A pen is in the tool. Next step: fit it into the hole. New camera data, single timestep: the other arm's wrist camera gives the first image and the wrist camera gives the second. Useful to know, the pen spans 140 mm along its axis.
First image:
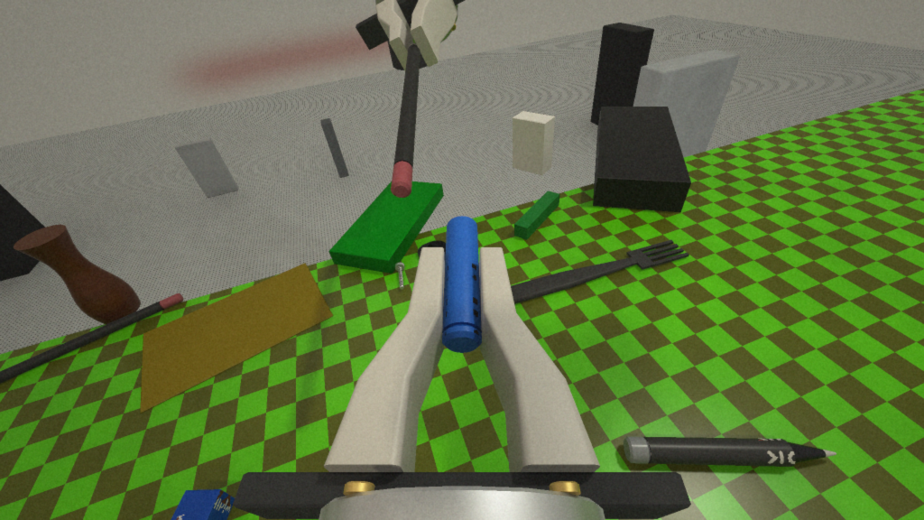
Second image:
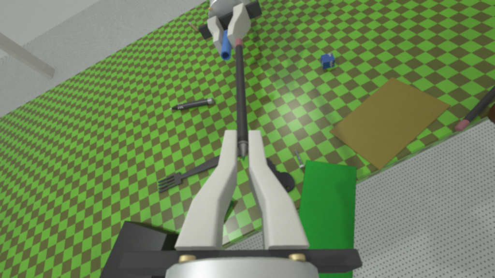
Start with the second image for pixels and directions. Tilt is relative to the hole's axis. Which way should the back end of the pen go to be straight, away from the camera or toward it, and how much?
Away from the camera, 2 degrees.
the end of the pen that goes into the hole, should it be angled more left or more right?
right
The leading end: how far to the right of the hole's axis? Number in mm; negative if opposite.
13
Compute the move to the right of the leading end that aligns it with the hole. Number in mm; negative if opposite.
-13
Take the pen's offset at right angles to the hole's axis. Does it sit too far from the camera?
No.
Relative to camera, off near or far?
Near
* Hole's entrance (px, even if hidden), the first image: (461, 227)
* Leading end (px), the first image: (400, 191)
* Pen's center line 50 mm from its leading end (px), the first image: (407, 119)
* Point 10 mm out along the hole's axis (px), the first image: (461, 209)
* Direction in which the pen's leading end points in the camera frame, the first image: [0.05, 0.76, -0.65]
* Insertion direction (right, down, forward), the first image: [0.00, 0.74, -0.67]
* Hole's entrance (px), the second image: (225, 55)
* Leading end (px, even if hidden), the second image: (238, 41)
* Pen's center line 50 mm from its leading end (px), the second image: (239, 69)
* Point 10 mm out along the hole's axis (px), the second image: (225, 61)
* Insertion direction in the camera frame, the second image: [-0.01, -0.82, 0.57]
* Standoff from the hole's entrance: 5 mm
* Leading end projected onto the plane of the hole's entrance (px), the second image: (238, 38)
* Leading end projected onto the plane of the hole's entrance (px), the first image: (399, 201)
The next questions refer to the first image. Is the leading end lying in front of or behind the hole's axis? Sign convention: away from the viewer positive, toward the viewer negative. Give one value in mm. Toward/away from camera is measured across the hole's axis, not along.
-9
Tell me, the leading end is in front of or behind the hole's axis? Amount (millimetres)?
In front, 9 mm
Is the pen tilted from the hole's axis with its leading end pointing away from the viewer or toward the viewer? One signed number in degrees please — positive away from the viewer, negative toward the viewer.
1
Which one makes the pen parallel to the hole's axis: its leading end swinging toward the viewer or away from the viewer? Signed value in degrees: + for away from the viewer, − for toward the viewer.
-1
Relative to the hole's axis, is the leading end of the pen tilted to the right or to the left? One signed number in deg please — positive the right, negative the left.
3
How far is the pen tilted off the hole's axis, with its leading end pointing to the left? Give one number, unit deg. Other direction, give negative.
-3
